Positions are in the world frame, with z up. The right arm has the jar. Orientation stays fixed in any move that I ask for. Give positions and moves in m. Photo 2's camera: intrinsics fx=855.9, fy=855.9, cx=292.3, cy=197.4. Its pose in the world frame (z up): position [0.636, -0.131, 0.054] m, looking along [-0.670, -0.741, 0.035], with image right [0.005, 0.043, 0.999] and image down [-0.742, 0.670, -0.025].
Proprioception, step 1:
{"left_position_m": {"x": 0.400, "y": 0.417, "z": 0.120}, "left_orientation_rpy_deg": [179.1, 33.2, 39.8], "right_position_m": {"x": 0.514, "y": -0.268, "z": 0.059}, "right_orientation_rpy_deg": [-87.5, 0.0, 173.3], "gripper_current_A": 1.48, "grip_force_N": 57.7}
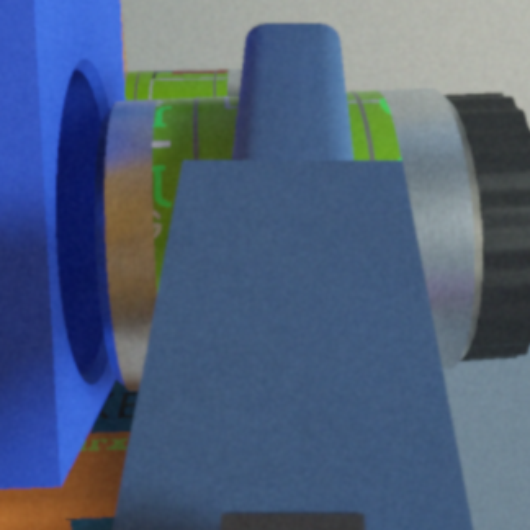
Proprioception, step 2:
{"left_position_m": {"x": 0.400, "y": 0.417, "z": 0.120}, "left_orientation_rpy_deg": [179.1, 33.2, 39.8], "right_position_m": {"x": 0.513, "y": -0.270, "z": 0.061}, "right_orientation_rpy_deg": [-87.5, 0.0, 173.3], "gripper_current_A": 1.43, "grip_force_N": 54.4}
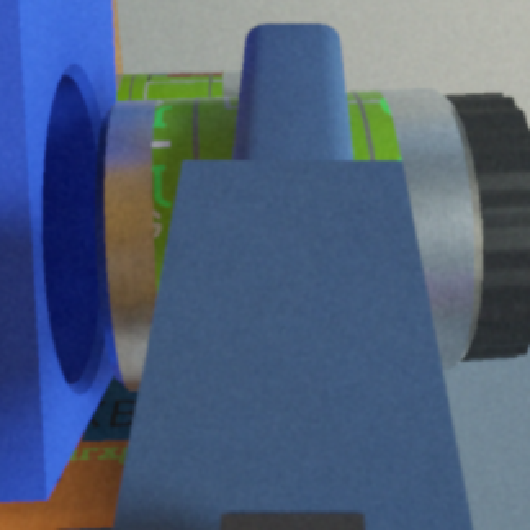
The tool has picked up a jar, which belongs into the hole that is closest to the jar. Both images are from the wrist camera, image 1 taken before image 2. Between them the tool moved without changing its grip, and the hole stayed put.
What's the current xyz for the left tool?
{"x": 0.400, "y": 0.417, "z": 0.120}

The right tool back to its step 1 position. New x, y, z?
{"x": 0.514, "y": -0.268, "z": 0.059}
